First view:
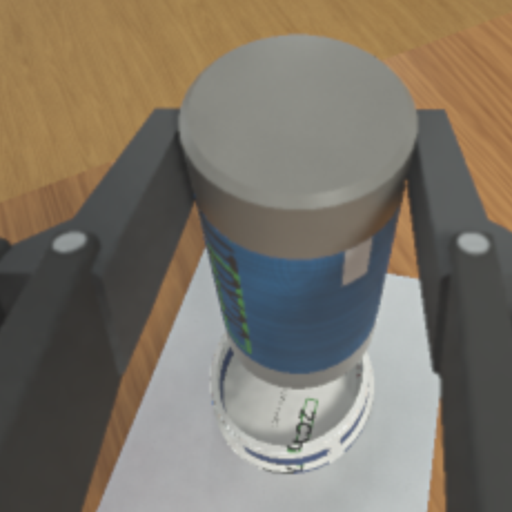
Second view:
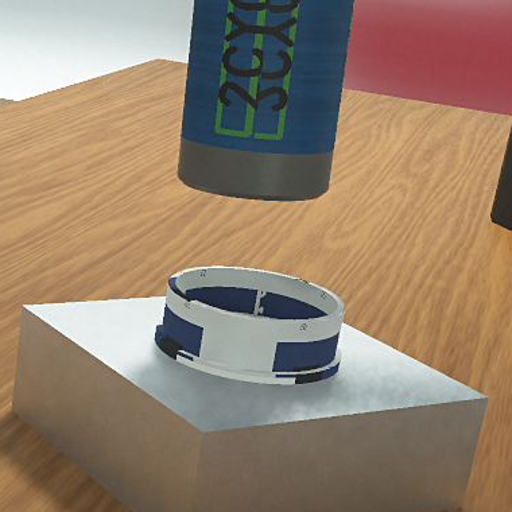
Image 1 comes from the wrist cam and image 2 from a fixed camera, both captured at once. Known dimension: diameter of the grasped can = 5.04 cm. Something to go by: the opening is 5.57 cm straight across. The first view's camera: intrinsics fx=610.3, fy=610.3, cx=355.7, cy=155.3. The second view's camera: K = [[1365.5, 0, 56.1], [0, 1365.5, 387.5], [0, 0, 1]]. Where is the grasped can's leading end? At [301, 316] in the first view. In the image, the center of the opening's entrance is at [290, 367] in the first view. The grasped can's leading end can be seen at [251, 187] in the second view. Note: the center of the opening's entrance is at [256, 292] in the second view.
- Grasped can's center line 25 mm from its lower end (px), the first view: [301, 280]
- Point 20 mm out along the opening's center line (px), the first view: [285, 346]
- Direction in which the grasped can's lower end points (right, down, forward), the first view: [-0.07, 0.64, 0.77]
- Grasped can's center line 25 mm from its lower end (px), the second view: [260, 111]
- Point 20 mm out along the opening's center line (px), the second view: [265, 235]
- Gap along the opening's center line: 35 mm
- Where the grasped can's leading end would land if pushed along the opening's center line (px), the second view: [234, 288]
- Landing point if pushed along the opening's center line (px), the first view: [307, 356]
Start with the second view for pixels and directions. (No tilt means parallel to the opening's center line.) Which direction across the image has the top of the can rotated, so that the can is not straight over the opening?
Left
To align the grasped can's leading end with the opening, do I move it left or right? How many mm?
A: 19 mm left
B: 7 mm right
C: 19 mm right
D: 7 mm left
B
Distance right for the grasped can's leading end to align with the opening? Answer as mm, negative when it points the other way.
7
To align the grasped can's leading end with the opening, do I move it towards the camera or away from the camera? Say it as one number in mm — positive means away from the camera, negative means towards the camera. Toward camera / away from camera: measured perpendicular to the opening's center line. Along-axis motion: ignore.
-1
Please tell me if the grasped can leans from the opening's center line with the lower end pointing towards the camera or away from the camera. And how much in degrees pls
2° towards
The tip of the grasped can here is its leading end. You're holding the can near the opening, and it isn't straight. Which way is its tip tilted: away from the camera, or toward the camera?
toward
